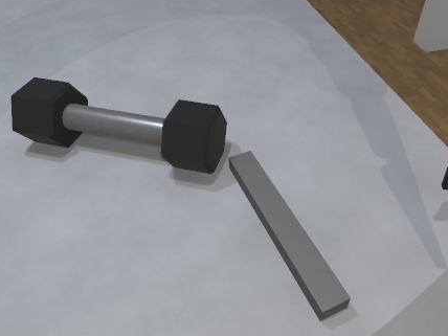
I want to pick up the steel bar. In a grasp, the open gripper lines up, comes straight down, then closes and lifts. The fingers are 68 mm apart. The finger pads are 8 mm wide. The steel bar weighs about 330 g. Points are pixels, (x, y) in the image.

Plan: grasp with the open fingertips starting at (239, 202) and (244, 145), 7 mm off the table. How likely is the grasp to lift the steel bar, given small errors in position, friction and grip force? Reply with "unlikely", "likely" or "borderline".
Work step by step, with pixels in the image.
Way in: clear.
The fingers overlap it by 6 mm from their tips.
They meet a corner or a slope.
That's too steep for friction to hold.
Answer: unlikely
